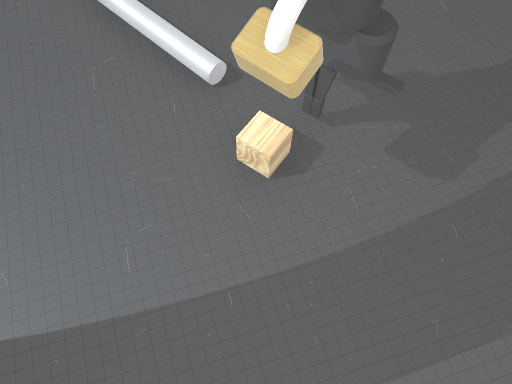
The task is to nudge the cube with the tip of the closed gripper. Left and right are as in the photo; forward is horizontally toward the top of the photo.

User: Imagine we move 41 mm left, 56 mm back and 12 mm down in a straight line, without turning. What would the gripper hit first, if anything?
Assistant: The cube
